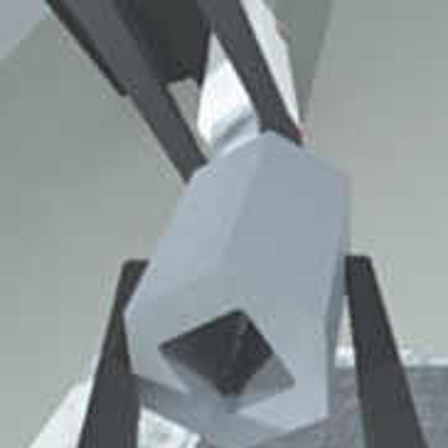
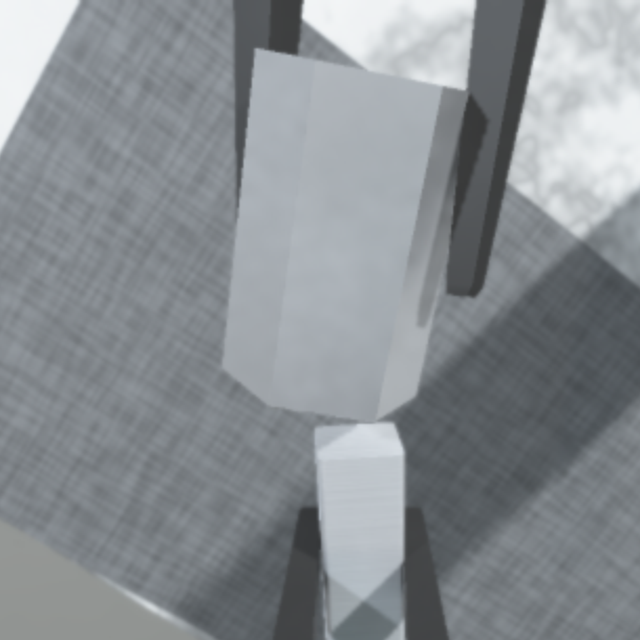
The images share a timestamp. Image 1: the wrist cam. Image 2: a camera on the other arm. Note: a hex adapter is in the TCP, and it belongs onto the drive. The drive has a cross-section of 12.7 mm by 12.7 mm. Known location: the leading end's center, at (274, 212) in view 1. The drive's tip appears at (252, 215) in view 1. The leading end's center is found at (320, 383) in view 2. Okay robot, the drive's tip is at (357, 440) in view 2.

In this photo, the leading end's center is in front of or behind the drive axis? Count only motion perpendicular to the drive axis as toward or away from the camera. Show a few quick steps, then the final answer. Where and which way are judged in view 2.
View 2: leading end at (320, 383), drive at (357, 440)
View 1: leading end at (274, 212), drive at (252, 215)
Let g be the gap along the axis, d the offset away from view 2's camera, and s the offset to the right in view 2
s ≈ -5.3 mm
In view 2 it looks 8.3 mm out along the axis: 0.92 g + 0.4 d + 0.01 s = 8.3
In view 1 it looks -0.4 mm out along the axis: 0.38 g + 0.8 d + 0.46 s = -0.4
Solving: g = 10.0 mm, d = -2.2 mm
Answer: in front
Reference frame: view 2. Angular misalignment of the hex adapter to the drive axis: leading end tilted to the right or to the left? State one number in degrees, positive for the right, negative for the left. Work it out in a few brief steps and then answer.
Leading end at (320, 383)
30 mm back along its center line: (356, 163)
If it were straight, that would be at (309, 160)
The difference has a component of 47.0 px to the right
At about 7.84 px/mm, that's 47.0 / 7.84 = 6.0 mm
Its tail end leans asin(6.0 / 30) = 12° that way, so its leading end points to the left
Answer: -12
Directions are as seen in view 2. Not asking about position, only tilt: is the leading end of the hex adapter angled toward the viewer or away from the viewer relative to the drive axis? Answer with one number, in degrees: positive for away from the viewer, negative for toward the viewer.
0
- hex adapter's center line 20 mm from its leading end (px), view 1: (253, 278)
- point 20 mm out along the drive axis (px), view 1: (253, 265)
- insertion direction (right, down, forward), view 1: [-0.01, -0.42, 0.91]
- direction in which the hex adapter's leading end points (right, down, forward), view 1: [0.16, -0.50, 0.85]
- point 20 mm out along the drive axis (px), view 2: (354, 310)
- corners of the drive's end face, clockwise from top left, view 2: (314, 427), (393, 422), (405, 455), (318, 460)
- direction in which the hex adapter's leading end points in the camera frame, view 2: [-0.18, 0.87, 0.46]
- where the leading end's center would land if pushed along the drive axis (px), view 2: (323, 447)
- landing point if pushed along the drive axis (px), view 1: (272, 189)
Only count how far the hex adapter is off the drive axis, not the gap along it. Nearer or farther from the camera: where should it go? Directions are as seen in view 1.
farther
